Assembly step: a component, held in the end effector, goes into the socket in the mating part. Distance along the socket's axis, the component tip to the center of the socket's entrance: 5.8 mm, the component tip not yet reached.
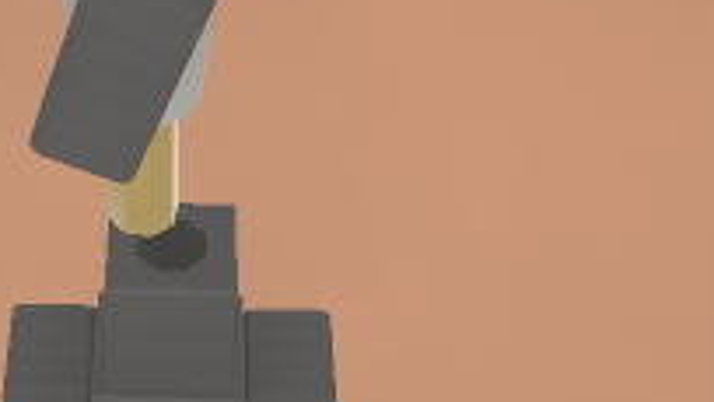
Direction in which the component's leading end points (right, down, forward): [0.06, 0.69, 0.73]
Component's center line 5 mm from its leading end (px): (142, 168)
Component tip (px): (143, 214)

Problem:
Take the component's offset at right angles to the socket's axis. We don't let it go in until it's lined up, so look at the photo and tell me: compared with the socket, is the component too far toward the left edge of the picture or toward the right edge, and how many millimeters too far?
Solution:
Toward the left edge, 2.5 mm

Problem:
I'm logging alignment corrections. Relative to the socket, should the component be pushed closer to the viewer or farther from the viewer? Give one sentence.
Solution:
It should be pushed farther from the viewer.

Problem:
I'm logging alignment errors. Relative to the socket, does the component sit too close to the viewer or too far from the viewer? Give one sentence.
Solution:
It sits too close to the viewer.
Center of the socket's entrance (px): (171, 244)
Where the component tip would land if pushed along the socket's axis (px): (143, 262)
